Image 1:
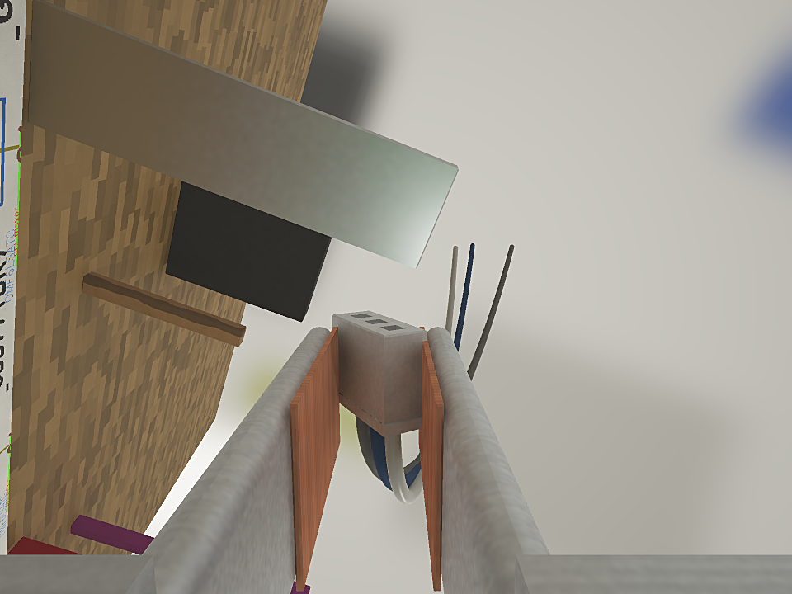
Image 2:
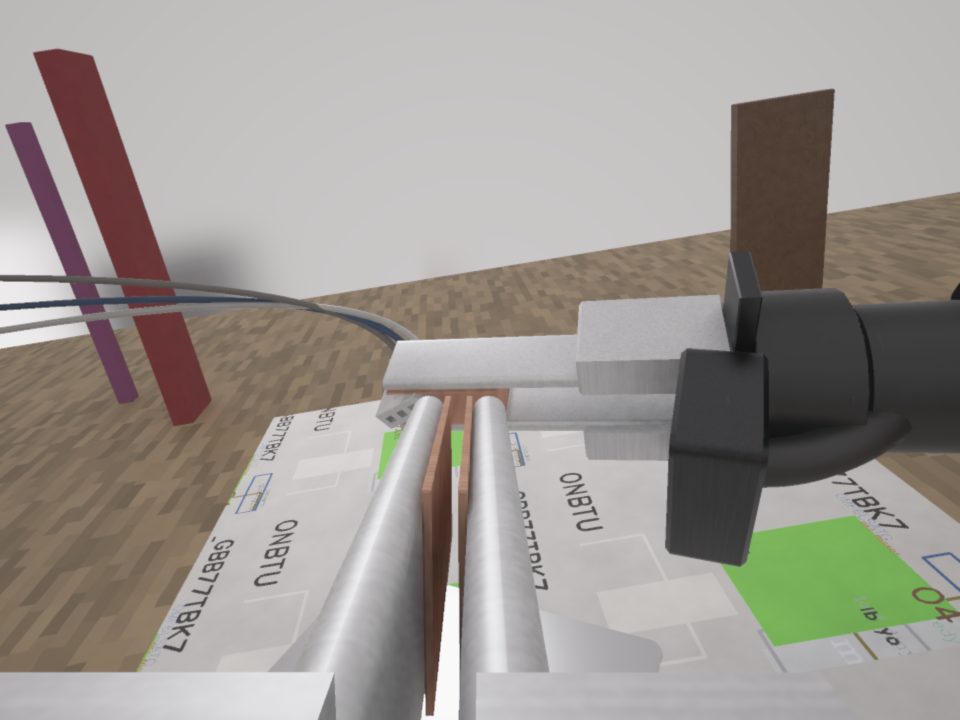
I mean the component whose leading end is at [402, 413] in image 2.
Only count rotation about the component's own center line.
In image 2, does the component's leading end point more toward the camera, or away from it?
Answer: toward
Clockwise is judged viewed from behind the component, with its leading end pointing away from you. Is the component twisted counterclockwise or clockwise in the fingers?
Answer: clockwise
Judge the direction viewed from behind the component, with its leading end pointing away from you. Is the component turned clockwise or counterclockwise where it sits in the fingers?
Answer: clockwise
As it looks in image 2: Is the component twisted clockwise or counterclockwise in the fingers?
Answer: counterclockwise
